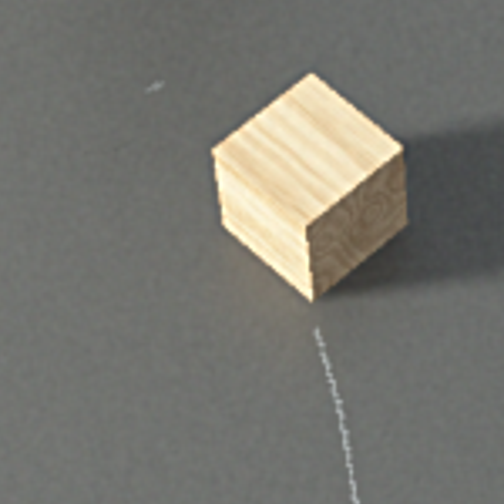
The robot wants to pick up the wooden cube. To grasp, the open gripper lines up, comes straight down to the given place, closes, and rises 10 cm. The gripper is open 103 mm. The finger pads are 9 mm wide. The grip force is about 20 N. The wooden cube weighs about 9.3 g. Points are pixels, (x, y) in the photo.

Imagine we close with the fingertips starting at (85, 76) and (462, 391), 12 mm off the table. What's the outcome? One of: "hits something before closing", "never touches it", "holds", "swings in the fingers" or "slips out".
holds
